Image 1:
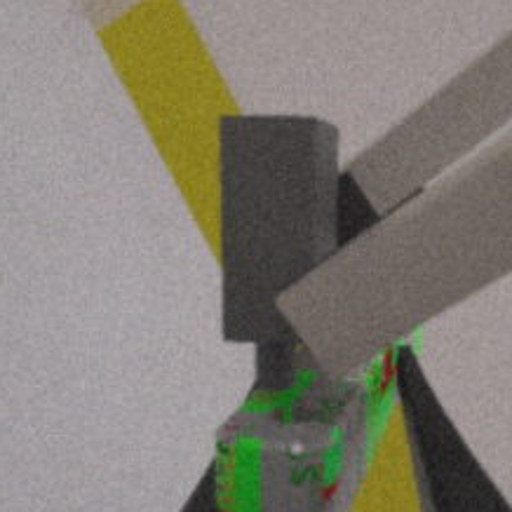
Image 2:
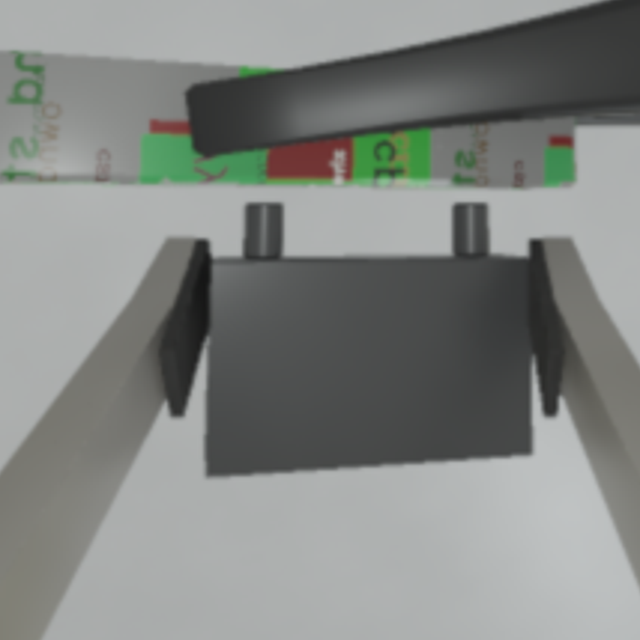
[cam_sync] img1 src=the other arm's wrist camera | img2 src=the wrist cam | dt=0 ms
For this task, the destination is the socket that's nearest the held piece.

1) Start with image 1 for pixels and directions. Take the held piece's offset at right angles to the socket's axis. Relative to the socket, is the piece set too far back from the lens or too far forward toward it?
Too far back from the lens, 7.4 mm.
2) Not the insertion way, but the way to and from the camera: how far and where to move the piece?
7.4 mm closer to the camera
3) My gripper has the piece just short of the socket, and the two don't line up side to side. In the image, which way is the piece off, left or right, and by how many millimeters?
Left, 5.9 mm
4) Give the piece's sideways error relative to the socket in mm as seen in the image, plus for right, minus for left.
-5.9 mm
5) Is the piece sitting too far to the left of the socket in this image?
Yes
